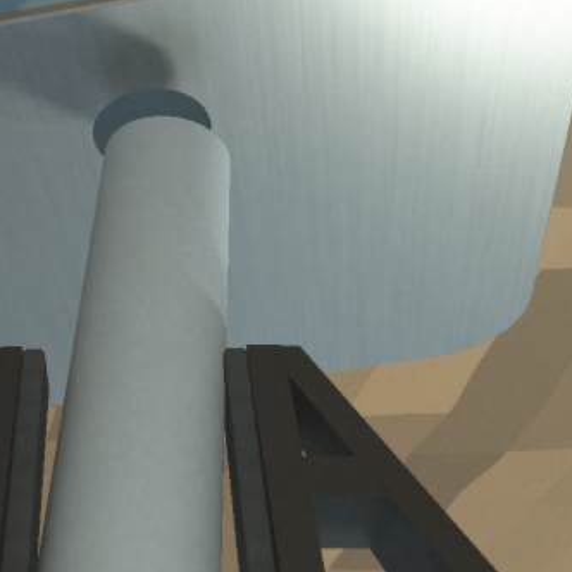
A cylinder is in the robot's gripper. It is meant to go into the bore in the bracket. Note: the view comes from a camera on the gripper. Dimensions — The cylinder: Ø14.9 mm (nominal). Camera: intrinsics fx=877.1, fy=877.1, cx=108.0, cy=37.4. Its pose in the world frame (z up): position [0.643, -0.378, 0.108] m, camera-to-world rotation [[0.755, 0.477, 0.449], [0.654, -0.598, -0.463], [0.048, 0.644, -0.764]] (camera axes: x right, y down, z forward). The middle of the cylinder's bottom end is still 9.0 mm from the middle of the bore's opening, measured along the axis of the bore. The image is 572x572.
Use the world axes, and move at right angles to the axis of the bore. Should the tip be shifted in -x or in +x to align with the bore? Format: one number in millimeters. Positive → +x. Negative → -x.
2
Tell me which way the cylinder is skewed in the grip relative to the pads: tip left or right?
Right
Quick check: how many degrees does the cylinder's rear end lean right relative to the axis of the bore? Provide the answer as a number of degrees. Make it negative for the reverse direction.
-10
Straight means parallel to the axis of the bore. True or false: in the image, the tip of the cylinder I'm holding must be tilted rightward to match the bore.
False
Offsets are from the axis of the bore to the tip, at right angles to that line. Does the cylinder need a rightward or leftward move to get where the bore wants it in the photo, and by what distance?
Leftward, 1 mm
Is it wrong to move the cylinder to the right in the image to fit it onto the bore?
Yes
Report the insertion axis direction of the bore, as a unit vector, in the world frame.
[0.00, 0.00, -1.00]
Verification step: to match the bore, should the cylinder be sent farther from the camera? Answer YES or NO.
YES
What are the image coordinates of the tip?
(166, 160)
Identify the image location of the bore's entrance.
(151, 131)
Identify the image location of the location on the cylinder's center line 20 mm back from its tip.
(153, 308)
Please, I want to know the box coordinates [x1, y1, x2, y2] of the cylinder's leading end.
[104, 116, 229, 200]
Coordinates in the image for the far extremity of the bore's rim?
(156, 170)
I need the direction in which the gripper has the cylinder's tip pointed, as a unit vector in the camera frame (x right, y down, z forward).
[0.12, -0.65, 0.75]
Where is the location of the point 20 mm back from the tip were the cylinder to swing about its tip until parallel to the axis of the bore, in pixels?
(186, 308)
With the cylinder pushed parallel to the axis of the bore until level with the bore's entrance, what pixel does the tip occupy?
(159, 106)
